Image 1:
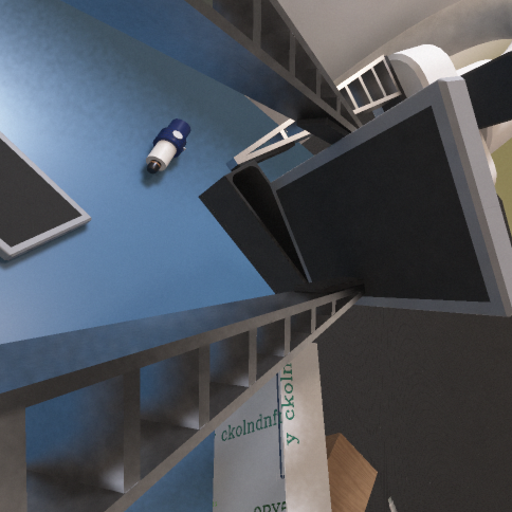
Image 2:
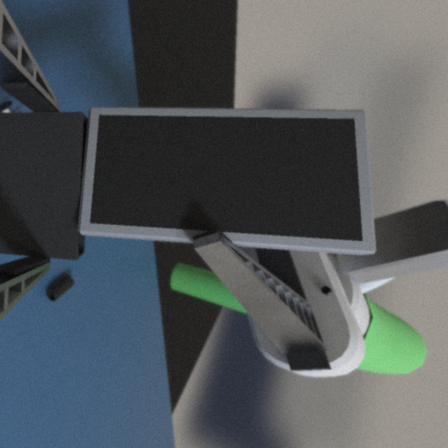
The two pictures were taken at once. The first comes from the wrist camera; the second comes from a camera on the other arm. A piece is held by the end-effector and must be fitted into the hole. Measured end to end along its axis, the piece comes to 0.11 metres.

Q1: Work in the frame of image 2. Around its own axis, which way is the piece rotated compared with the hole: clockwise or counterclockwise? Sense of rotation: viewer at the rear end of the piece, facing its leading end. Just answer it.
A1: clockwise
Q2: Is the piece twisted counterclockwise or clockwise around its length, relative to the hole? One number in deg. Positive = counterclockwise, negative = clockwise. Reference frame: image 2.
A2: -15
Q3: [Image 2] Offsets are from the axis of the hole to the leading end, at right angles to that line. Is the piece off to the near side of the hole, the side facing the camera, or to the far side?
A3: near
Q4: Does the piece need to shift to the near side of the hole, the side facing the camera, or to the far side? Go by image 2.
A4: far
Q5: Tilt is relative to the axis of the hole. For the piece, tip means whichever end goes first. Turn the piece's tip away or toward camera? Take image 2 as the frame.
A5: away
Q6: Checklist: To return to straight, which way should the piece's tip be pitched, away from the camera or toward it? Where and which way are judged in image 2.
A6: The tip should be pitched 3° away from the camera.
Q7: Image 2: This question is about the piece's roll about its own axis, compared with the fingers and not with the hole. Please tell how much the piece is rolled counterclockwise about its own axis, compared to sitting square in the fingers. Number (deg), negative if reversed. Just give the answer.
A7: 21
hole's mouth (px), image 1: (286, 230)
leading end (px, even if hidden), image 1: (301, 241)
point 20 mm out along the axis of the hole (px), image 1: (306, 224)
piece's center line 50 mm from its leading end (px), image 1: (357, 229)
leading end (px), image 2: (84, 170)
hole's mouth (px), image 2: (83, 187)
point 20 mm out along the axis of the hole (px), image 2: (128, 189)
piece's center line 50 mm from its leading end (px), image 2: (203, 174)
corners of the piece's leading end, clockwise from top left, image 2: (88, 109), (90, 116), (79, 232), (77, 230)
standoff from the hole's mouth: 0 mm
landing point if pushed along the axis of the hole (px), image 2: (83, 170)
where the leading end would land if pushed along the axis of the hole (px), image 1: (300, 241)
